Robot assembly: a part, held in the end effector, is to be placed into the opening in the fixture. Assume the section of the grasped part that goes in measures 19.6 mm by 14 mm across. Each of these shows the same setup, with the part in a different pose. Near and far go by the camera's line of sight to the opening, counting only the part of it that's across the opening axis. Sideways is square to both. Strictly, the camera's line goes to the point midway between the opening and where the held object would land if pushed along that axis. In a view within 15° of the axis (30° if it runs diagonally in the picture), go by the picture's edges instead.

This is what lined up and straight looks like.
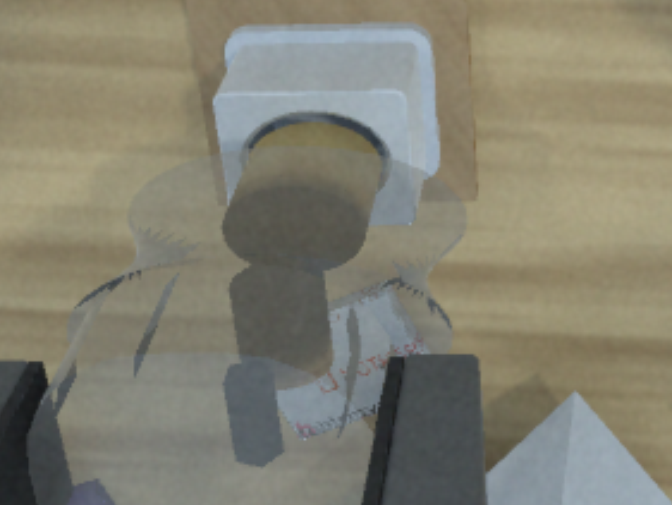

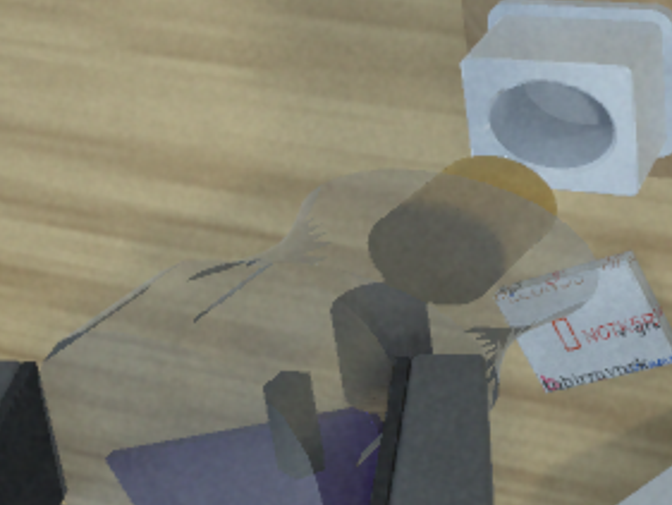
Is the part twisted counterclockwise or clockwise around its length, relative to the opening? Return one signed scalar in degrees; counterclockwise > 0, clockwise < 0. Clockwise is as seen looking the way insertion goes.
+1.3

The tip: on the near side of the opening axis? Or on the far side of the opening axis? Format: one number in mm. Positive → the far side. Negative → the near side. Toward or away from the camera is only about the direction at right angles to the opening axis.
0

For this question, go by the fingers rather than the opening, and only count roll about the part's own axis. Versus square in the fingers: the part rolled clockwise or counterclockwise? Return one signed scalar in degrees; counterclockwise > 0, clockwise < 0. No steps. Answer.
+3.4

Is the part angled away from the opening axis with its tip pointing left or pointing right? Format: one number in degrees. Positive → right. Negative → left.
+8.0

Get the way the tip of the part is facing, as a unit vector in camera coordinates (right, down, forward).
[0.43, -0.41, 0.80]

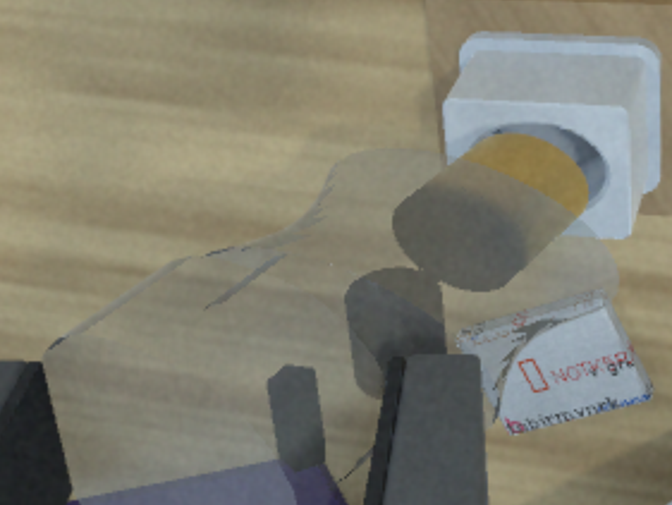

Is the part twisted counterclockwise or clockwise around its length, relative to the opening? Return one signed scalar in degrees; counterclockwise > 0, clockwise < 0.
-1.2

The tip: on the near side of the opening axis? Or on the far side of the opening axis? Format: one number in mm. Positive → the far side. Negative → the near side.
-6

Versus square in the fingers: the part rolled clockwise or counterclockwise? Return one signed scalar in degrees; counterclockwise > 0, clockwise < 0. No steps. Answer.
+0.5

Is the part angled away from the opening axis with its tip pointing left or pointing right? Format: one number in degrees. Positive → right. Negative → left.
+17.7

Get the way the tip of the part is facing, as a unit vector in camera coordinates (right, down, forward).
[0.51, -0.46, 0.72]

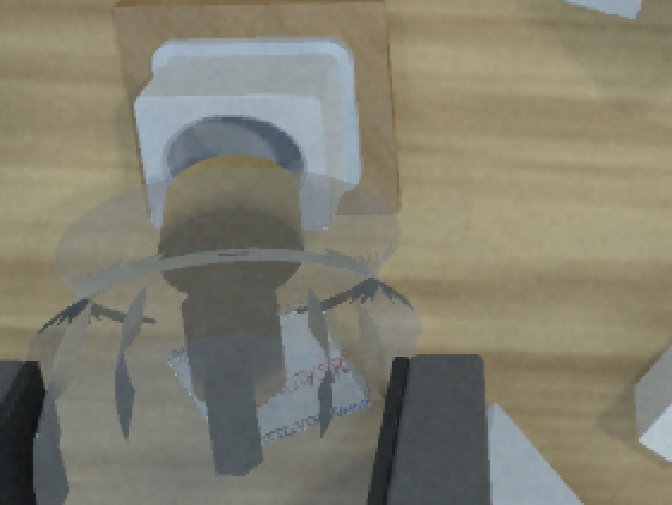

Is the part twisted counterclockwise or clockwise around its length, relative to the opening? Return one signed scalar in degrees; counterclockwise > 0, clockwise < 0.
0.0

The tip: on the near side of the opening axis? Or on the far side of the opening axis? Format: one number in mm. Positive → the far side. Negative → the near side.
+1

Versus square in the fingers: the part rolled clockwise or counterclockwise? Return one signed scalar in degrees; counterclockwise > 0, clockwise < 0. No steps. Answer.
0.0

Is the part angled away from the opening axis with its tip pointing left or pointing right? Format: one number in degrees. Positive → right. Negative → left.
-9.4

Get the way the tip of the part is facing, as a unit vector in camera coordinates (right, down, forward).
[-0.18, -0.42, 0.89]
